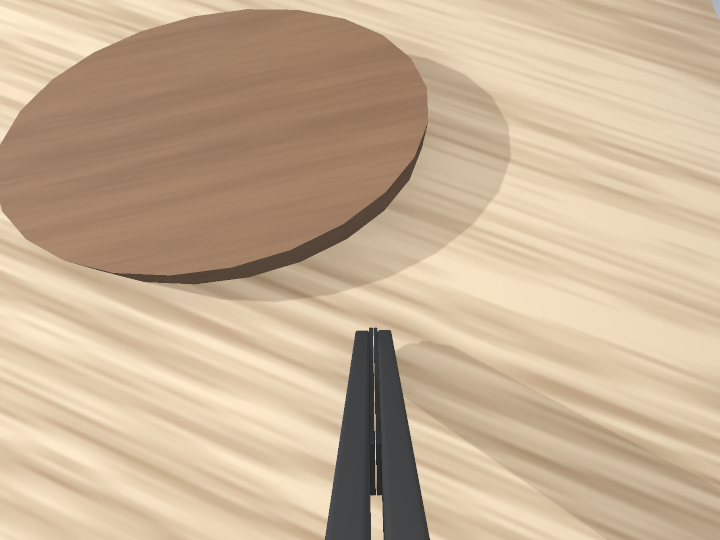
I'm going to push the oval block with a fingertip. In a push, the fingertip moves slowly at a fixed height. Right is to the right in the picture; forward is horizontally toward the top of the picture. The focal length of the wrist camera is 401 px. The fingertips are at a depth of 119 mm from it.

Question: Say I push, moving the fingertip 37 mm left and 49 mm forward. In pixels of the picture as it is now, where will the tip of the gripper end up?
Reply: (256, 194)

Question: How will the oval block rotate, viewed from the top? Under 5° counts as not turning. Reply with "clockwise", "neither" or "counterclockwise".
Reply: neither
